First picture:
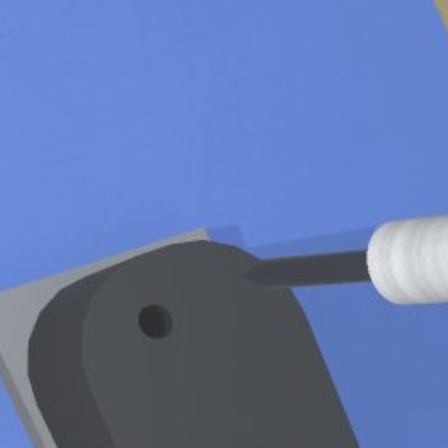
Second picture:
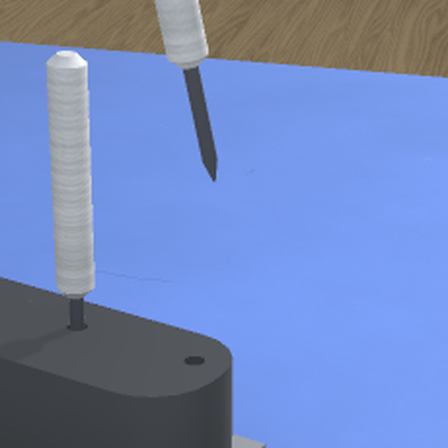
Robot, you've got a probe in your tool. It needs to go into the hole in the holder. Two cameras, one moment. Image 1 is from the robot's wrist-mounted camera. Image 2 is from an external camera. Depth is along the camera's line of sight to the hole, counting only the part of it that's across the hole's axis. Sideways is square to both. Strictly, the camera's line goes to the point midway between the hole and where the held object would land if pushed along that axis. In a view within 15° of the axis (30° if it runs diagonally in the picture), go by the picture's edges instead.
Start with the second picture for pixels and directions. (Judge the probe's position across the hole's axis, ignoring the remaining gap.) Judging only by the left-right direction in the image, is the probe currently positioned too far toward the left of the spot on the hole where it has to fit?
No
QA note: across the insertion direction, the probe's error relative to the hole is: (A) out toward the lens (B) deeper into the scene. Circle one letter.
B
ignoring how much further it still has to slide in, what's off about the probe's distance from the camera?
it's too far
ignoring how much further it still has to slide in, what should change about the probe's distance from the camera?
make it closer
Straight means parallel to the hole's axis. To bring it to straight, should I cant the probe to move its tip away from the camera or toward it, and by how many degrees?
Tip toward the camera, 3°
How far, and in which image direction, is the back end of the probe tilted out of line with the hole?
11° to the left
